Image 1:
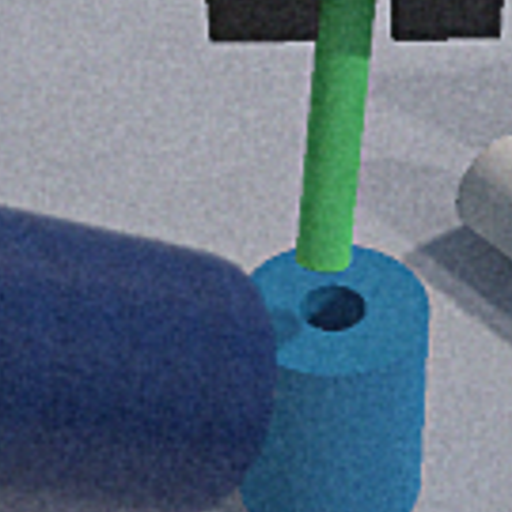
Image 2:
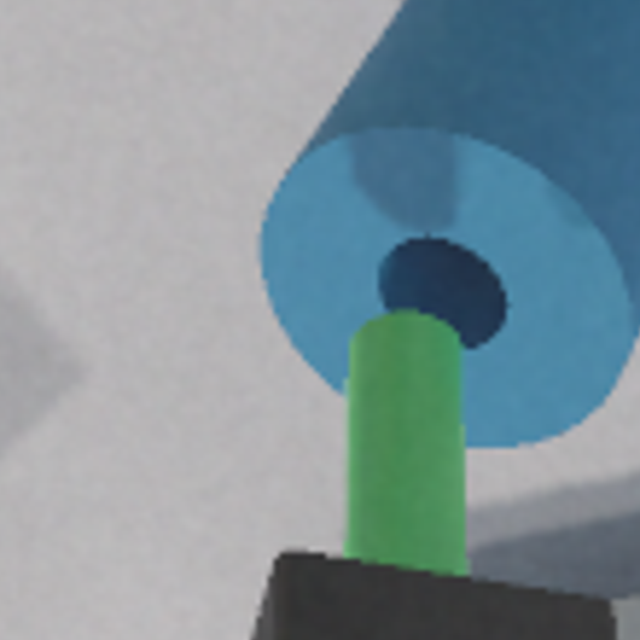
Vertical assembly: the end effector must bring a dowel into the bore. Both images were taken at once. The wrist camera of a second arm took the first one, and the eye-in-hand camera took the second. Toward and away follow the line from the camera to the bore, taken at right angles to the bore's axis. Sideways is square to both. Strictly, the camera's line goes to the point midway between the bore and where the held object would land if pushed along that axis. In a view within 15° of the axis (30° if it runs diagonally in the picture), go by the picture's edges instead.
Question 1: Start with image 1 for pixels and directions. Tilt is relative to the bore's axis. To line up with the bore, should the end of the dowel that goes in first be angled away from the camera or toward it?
away

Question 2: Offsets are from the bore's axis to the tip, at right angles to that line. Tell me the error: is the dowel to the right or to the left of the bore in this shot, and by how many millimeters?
To the left, 1 millimeter

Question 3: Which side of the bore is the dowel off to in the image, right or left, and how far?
Left, 1 mm

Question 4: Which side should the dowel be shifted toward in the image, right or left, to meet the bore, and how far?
Right, 1 mm

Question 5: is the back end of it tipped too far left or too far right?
right
